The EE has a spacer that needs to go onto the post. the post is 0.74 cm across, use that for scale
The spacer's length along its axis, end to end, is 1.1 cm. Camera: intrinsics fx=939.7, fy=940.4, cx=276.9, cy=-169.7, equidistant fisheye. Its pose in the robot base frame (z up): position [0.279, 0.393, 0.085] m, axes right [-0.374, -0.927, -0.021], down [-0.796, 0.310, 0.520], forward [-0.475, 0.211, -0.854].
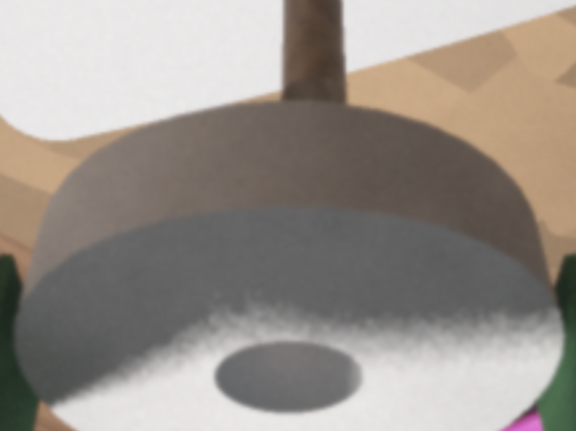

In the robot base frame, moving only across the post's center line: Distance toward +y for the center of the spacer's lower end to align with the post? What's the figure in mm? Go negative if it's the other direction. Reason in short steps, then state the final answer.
Move to the right ≈ 2.5 mm, along [-0.36, -0.93, 0.00]
Move away from the viewer ≈ 1.9 mm, along [-0.93, 0.36, 0.00]
y: 2.5 × -0.93 + 1.9 × 0.36 = -1.6 mm
So: -1.6
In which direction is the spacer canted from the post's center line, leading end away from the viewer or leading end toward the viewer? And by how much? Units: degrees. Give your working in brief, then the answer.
If it were straight, the spacer would be seen about 59° from end-on
It's seen about 53° from end-on
Its back end leans 59 - 53 = 6° toward the viewer, so its leading end points away from the viewer
So: away, 6 degrees
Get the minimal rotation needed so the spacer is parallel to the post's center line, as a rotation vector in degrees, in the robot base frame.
[-3, -5, 0]
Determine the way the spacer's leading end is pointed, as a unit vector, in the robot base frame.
[-0.08, 0.05, -1.00]
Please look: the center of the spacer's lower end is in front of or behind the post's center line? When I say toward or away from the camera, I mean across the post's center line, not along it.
in front
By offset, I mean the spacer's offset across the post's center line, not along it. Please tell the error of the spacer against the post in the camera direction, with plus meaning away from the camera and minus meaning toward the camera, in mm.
-1.9 mm
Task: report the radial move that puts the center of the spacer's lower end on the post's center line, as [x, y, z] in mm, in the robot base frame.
[-2.6, -1.6, 0.0]
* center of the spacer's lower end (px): (288, 278)
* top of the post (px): (314, 99)
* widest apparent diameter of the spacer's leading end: 498 px
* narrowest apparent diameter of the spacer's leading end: 301 px
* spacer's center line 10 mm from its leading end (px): (288, 369)
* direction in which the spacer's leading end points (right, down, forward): [0.01, -0.44, 0.90]
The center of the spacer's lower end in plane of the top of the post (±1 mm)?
no
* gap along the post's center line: 24.4 mm
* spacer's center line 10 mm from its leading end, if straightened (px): (287, 374)
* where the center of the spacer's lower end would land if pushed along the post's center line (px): (291, 88)
